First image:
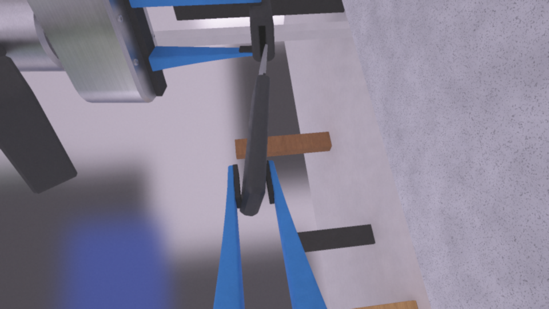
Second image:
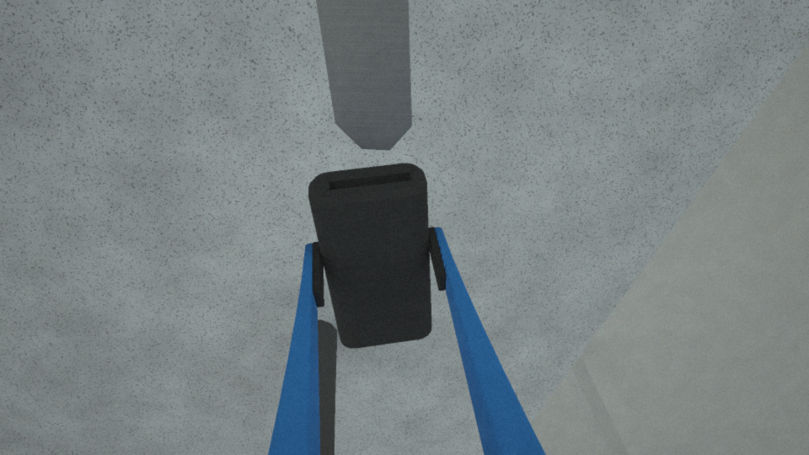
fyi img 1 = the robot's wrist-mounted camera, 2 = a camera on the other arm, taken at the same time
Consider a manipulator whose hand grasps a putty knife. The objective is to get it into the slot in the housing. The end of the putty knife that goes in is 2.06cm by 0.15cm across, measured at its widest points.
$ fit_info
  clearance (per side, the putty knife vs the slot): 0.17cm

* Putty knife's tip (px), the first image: (263, 52)
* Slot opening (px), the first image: (263, 42)
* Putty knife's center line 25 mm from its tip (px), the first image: (262, 71)
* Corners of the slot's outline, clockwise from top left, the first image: (258, 26), (265, 26), (267, 57), (260, 57)
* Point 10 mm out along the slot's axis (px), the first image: (263, 49)
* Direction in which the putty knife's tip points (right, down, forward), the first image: [0.02, -0.71, 0.70]
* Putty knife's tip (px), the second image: (375, 148)
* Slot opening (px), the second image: (370, 179)
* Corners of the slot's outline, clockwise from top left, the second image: (328, 179), (409, 169), (412, 178), (328, 188)
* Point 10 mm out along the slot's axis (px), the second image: (366, 148)
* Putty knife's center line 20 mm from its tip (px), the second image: (369, 81)
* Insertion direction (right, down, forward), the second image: [0.06, 0.78, 0.62]
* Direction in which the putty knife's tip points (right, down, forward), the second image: [0.04, 0.73, 0.69]
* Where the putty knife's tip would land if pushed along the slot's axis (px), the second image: (379, 178)
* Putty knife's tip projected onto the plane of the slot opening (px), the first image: (263, 45)
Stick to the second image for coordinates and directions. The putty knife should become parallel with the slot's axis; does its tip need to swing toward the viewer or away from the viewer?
Toward
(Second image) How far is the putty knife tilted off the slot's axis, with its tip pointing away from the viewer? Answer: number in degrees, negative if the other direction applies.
4.8
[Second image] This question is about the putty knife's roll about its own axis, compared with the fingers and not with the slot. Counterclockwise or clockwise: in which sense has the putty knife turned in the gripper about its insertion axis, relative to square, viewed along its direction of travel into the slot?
Clockwise
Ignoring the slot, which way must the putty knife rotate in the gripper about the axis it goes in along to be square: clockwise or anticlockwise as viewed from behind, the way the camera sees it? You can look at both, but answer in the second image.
anticlockwise
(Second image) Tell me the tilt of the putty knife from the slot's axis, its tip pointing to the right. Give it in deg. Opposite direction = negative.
-0.6
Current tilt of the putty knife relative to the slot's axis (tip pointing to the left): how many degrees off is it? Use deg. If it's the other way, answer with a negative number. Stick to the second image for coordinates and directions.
0.6
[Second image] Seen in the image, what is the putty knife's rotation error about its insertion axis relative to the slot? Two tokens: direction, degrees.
clockwise 15.5
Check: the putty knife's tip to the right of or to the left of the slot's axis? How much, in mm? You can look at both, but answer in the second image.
Right, 3 mm
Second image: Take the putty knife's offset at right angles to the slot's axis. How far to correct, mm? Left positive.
3 mm
